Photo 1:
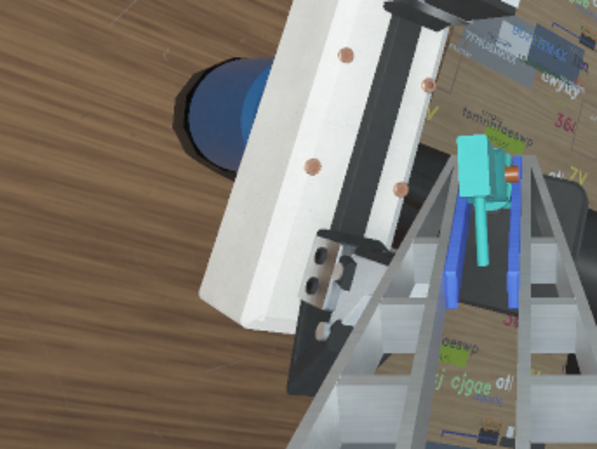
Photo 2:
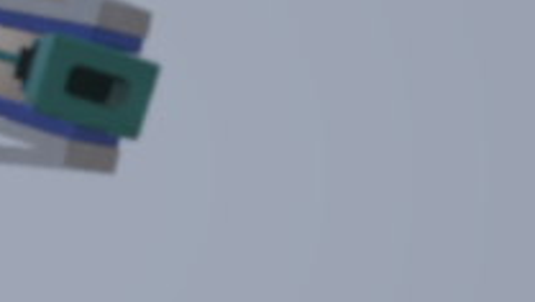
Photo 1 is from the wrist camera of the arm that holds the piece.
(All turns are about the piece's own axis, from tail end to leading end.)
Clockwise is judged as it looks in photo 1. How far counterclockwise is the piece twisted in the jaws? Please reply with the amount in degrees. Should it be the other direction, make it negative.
4
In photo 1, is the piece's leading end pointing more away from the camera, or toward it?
away
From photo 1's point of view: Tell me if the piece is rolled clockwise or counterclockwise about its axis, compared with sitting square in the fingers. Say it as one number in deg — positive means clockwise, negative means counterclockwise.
-4
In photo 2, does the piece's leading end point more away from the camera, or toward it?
toward
